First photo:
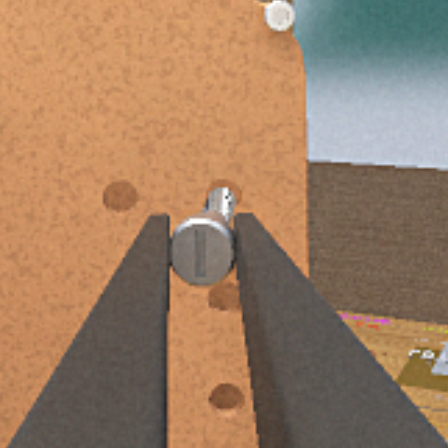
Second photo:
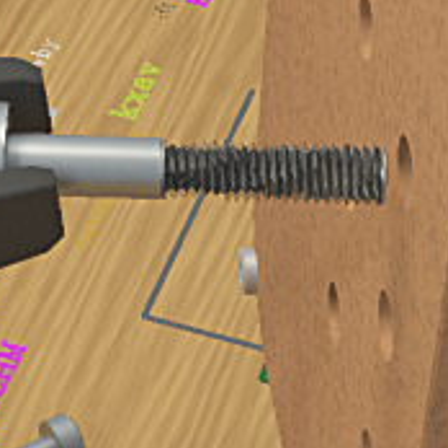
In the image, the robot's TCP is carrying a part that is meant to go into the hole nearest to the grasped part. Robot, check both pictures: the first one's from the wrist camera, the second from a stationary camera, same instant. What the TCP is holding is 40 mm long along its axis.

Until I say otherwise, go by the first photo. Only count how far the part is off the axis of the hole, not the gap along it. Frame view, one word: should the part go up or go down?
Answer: up

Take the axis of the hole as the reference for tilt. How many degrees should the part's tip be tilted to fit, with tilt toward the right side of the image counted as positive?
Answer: -8°
